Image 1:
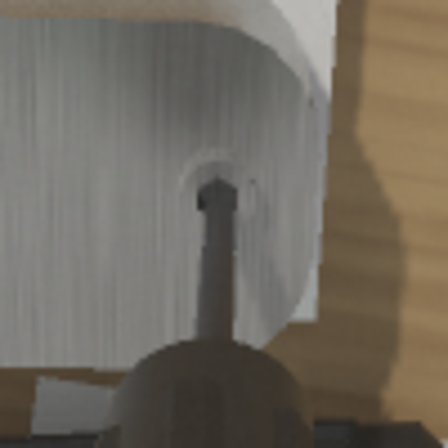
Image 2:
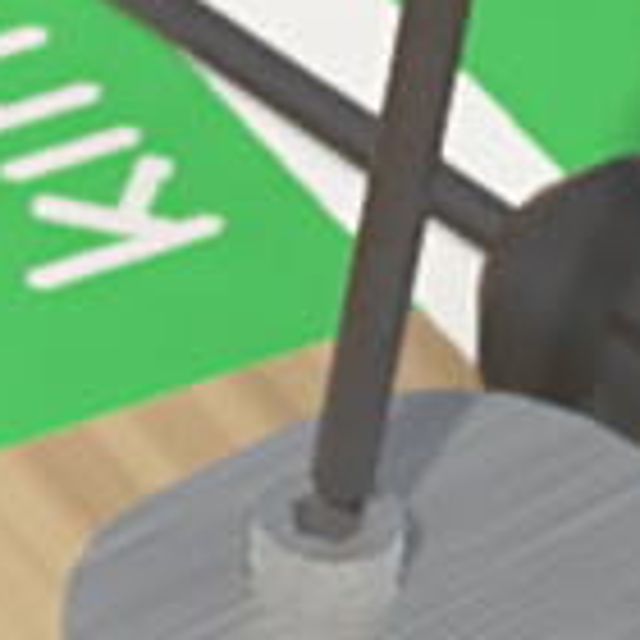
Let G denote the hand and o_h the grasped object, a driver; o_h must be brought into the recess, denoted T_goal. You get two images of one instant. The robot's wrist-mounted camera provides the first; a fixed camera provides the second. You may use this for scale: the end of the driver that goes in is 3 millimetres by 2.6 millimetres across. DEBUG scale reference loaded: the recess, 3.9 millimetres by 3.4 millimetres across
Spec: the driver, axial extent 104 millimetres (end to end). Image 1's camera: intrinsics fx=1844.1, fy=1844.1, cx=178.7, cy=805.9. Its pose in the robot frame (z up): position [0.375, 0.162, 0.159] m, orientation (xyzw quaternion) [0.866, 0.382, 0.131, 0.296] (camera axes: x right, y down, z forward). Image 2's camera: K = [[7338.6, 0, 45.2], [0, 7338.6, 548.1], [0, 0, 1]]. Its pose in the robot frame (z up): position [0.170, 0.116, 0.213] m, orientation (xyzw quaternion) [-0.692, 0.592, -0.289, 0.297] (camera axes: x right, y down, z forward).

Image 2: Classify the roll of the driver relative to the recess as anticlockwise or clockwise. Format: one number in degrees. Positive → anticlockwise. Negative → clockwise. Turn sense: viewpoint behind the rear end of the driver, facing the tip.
1

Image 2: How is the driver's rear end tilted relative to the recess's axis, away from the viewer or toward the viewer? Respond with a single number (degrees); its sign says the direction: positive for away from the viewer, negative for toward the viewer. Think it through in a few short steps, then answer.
If it were straight, the driver would be seen about 50° from end-on
It's seen about 51° from end-on
Its rear end leans 51 - 50 = 1° away from the viewer, so its tip points toward the viewer
Final answer: 1

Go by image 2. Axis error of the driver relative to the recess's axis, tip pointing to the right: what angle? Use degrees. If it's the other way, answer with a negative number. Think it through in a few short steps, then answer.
Tip at (340, 485)
20 mm back along its center line: (411, 130)
If it were straight, that would be at (375, 132)
The difference has a component of 35.9 px to the right
At about 23.29 px/mm, that's 35.9 / 23.29 = 1.5 mm
Its rear end leans asin(1.5 / 20) = 4° that way, so its tip points to the left
Final answer: -4

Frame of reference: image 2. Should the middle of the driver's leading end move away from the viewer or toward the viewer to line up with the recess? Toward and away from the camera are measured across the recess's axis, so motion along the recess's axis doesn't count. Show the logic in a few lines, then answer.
Image 2: tip at (340, 485), recess at (330, 514)
Image 1: tip at (220, 211), recess at (217, 199)
Let g be the gap along the axis, d the offset away from image 2's camera, and s the offset to the right in image 2
s ≈ 0.3 mm
In image 2 it looks 1.3 mm out along the axis: 0.76 g + 0.65 d = 1.3
In image 1 it looks 0.2 mm across the axis (right is positive): 0.66 d - 0.75 s = 0.2
Solving: g = 1.2 mm, d = 0.6 mm
Final answer: toward

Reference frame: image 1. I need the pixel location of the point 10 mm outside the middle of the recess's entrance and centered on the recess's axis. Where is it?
(219, 241)

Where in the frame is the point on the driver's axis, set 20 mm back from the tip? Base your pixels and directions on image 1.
(215, 319)

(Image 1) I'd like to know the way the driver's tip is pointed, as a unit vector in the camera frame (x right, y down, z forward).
[0.04, -0.67, 0.74]

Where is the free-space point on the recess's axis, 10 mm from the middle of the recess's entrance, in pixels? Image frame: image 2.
(347, 342)

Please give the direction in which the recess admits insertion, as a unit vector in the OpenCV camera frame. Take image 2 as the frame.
[-0.05, 0.75, 0.66]

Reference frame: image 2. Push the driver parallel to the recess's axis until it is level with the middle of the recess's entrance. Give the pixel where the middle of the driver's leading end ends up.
(338, 505)

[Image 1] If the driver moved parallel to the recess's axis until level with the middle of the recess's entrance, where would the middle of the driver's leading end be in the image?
(220, 206)

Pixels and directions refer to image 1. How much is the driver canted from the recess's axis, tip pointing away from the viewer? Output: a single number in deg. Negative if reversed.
-4

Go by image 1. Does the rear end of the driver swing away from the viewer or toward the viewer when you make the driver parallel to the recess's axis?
toward
